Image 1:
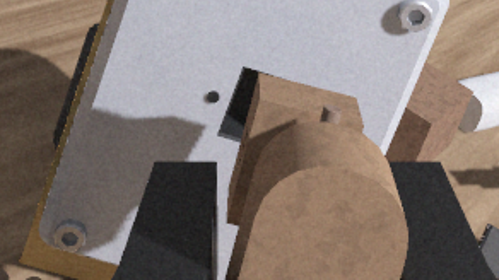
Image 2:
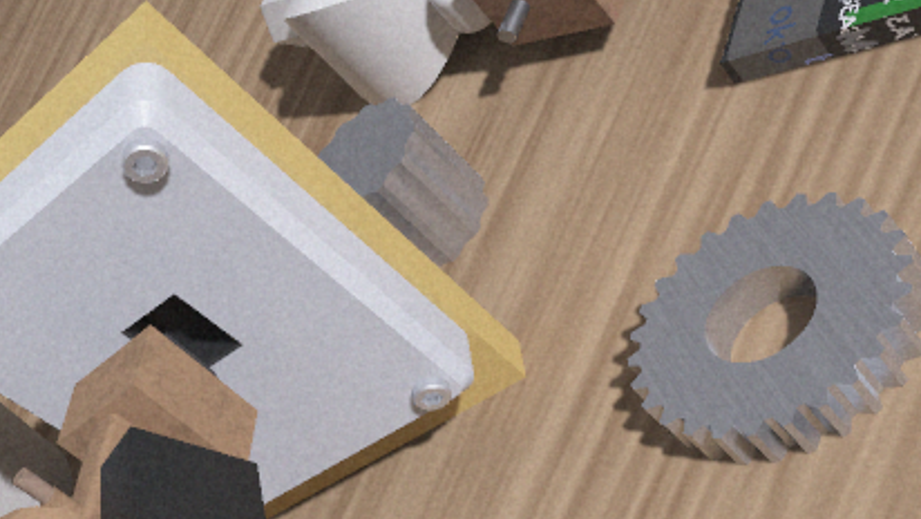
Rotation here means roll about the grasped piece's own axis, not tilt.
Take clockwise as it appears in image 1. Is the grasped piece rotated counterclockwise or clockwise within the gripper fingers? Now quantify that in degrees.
clockwise, 15 degrees
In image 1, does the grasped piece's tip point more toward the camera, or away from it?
away
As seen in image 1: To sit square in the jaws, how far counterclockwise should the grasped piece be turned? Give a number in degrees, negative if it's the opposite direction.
15
